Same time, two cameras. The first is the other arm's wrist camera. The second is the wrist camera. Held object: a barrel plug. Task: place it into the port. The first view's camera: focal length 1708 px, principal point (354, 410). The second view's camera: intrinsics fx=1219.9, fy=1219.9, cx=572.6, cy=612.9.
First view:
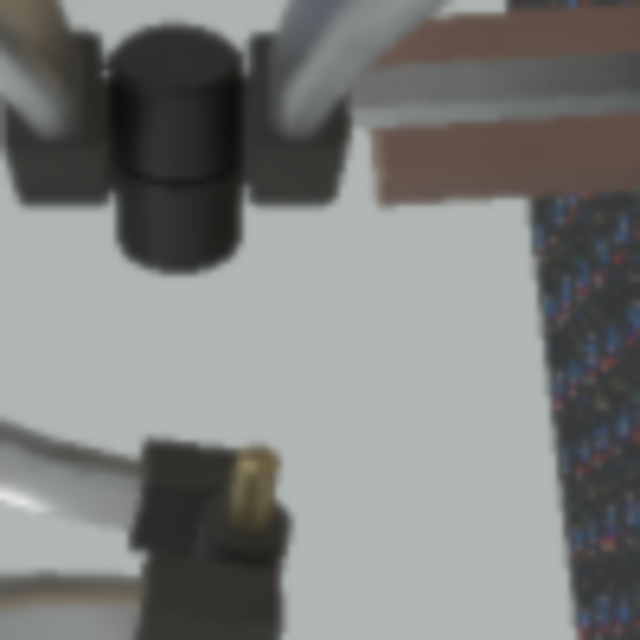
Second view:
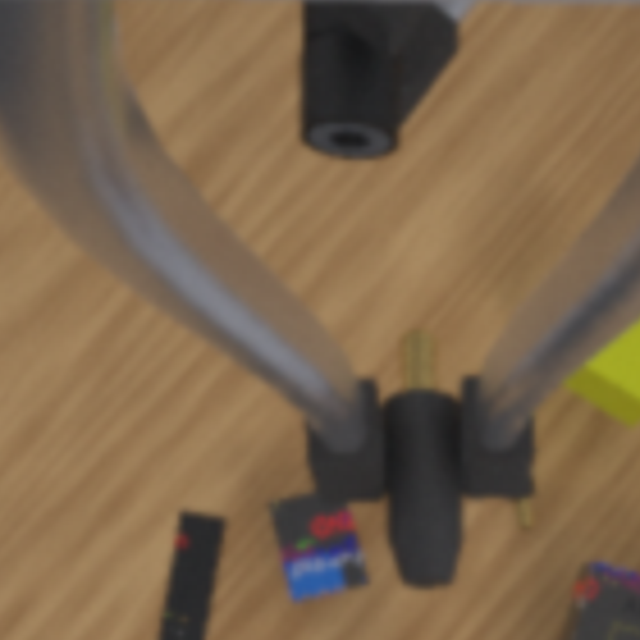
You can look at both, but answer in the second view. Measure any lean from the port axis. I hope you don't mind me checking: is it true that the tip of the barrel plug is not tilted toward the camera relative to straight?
Yes
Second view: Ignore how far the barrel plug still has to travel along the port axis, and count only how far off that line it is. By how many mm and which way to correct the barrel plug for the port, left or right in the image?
10.5 mm left
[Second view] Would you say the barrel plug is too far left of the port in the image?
No
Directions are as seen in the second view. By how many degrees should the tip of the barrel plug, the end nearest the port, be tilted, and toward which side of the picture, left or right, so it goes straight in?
3° to the right
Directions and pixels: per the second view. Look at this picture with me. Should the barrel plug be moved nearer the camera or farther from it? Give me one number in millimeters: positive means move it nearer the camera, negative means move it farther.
+8.7 mm
